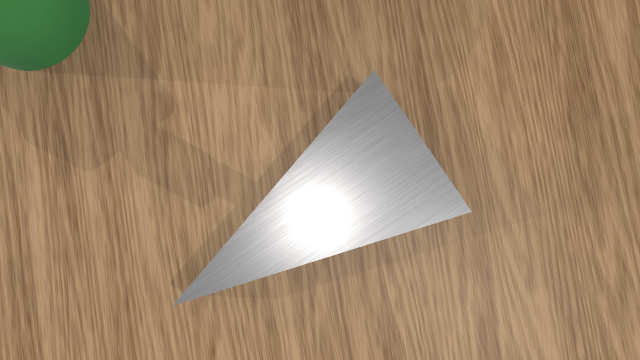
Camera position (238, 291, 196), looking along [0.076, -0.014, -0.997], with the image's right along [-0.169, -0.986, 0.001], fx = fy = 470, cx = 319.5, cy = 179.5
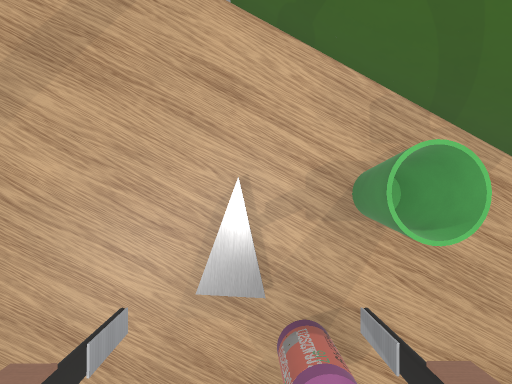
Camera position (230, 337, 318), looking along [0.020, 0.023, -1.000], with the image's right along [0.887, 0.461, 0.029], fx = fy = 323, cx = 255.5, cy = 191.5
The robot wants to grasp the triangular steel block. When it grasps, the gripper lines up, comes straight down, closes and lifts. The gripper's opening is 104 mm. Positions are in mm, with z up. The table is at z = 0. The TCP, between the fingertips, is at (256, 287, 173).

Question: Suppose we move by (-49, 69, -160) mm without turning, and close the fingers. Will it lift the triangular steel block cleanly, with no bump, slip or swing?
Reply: No.
